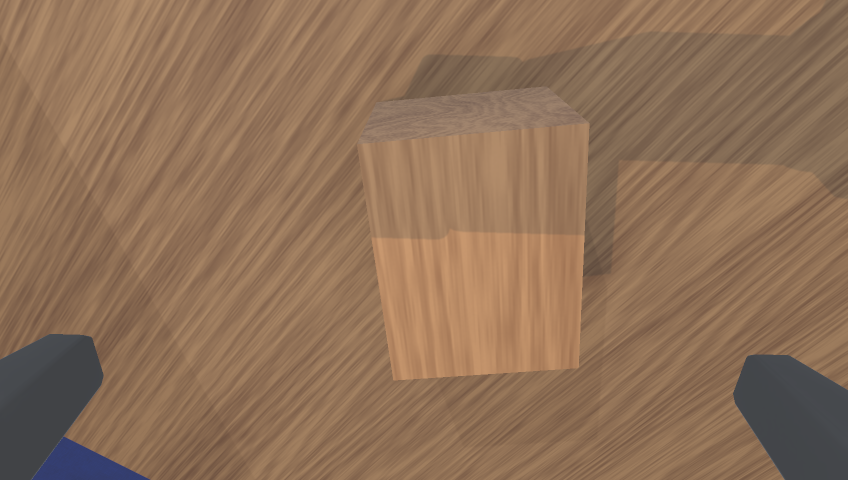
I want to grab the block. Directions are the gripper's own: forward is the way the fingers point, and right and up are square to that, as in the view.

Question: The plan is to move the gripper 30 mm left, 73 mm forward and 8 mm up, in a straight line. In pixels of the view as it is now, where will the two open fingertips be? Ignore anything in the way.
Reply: [137, 148] and [485, 158]

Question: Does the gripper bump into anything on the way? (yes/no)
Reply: yes
